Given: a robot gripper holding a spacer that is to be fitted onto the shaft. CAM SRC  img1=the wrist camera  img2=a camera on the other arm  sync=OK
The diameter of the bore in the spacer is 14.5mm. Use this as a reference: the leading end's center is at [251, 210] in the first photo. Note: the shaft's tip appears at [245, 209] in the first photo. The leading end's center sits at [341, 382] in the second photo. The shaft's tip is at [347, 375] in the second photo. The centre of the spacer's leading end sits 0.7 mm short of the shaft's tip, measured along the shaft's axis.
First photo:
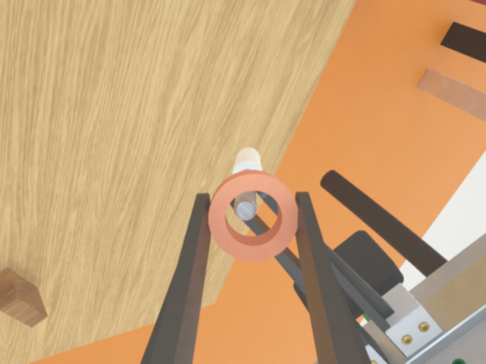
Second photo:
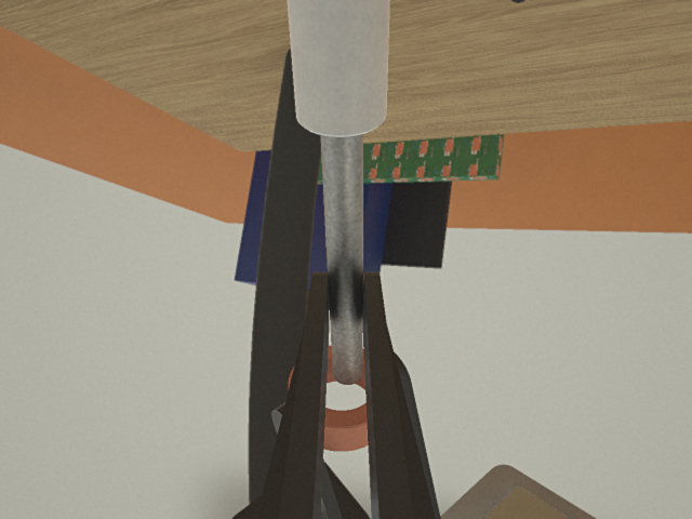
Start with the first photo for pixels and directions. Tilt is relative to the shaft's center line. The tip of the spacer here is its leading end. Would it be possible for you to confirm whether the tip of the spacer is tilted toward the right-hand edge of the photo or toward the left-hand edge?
It is tilted toward the left-hand edge.
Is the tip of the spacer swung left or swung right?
It's swung left.
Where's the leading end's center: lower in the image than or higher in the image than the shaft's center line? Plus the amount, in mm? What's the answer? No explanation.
Lower, 0.1 mm
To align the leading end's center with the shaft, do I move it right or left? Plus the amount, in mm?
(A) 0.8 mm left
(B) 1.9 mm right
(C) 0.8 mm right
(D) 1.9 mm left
D
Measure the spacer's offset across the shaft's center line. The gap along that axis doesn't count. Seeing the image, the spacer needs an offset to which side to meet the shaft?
The left
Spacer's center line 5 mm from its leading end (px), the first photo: [253, 215]
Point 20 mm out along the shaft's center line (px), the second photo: [349, 429]
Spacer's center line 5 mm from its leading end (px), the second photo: [341, 397]
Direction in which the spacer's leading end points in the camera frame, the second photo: [0.02, -0.79, -0.61]
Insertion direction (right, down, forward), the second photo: [-0.02, -0.77, -0.64]
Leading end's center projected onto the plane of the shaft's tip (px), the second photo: [341, 380]
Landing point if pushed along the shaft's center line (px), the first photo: [251, 210]
